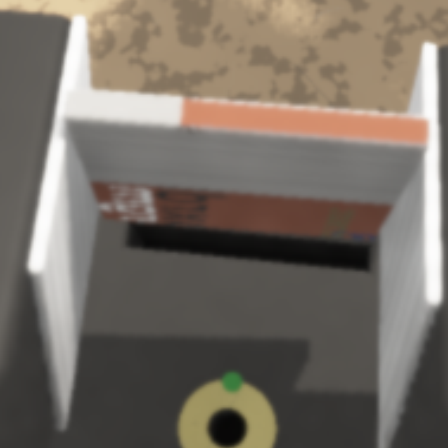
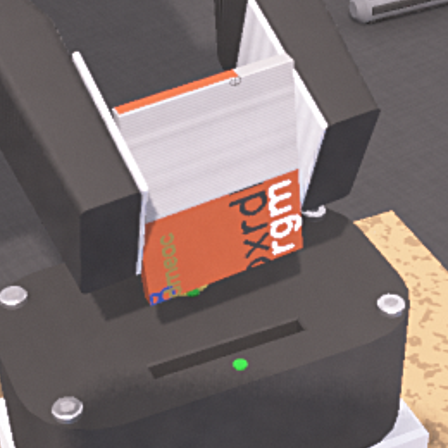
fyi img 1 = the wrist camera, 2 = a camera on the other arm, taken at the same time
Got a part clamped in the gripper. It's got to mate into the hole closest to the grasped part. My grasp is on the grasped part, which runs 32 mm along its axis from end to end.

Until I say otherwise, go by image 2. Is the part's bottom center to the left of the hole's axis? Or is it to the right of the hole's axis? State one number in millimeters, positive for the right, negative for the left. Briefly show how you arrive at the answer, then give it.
Bottom at [225, 273], hole at [227, 346]
Gap along the axis ≈ 14.4 mm
Pushed straight in, it lands at [227, 346]
Its miss has a component of 0.3 px to the left
Scale that way ≈ 6.63 px/mm
Offset = 0.3 / 6.63 = 0.0 mm
=> 0.0
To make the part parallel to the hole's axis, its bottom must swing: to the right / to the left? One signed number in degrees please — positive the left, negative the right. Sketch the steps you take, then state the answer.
Bottom at [225, 273]
30 mm back along its center line: [206, 96]
If it were straight, that would be at [219, 90]
The difference has a component of 13.6 px to the left
At about 7.94 px/mm, that's 13.6 / 7.94 = 1.7 mm
Its upper end leans asin(1.7 / 30) = 3° that way, so its bottom points to the right
=> +3
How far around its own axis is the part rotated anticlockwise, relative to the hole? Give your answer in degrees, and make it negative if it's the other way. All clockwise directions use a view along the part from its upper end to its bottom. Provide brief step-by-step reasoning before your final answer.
Across its bottom, its midline runs from [148, 302] to [299, 244]
Matched to the hole, that would run from [147, 300] to [300, 246]
So it's rolled about 2° anticlockwise
=> +2
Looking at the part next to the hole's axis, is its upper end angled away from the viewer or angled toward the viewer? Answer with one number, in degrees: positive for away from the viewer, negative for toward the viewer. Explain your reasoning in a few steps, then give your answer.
If it were straight, the part would be seen about 50° from end-on
It's seen about 48° from end-on
Its upper end leans 50 - 48 = 2° toward the viewer, so its bottom points away from the viewer
=> -2
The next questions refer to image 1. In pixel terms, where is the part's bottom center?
[239, 218]
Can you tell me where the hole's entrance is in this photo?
[247, 245]
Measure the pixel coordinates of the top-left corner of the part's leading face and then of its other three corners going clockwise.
[106, 196], [374, 217], [373, 240], [104, 219]
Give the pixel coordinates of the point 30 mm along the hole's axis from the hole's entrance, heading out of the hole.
[229, 177]
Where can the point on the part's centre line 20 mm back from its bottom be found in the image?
[244, 162]
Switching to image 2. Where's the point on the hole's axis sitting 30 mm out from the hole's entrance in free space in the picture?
[222, 183]
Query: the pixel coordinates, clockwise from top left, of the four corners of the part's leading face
[145, 298], [295, 240], [302, 248], [151, 306]
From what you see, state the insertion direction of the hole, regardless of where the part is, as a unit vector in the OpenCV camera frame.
[-0.01, 0.75, 0.66]
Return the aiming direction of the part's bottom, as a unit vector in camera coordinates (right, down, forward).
[0.04, 0.72, 0.69]
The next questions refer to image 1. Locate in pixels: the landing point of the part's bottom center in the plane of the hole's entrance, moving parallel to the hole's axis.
[247, 247]
